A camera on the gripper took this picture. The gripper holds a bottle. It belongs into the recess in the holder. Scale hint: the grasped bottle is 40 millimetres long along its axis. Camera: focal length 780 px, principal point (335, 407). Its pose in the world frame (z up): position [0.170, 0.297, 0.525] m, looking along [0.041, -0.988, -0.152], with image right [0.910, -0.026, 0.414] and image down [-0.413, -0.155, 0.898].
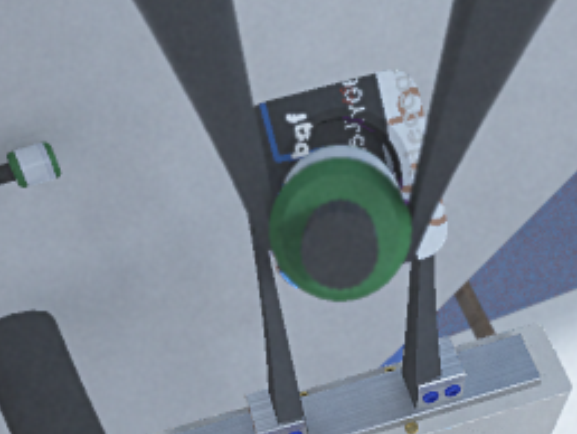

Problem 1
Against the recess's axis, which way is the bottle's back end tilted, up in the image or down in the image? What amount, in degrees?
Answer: down, 10 degrees

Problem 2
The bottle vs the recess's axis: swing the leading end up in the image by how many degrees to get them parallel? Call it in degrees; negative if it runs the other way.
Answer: -10

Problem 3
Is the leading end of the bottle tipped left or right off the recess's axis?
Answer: right

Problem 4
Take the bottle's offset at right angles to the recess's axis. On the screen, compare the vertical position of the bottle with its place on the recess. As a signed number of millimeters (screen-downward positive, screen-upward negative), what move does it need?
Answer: -6 mm

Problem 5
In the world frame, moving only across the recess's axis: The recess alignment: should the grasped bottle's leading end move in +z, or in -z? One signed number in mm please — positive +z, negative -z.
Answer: -4

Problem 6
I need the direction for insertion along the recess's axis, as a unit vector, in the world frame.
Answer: [0.00, -0.91, -0.41]

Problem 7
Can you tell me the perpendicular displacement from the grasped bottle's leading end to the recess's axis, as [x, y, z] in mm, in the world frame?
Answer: [6.9, 1.7, -3.7]

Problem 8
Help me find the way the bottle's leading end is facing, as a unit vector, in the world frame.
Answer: [0.21, -0.84, -0.49]

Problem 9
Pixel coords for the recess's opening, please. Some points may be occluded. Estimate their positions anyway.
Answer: (346, 177)

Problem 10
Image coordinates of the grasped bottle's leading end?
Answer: (340, 206)

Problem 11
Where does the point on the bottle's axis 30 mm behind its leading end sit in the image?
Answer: (340, 238)

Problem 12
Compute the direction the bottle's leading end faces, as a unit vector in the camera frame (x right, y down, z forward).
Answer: [0.01, -0.40, 0.92]

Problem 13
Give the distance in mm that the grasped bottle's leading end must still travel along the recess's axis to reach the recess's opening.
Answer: Can't tell exactly from nearly end-on: about 17 to 36 mm. A look from the side would settle it.

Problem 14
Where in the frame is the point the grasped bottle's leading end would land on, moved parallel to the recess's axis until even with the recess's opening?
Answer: (324, 208)
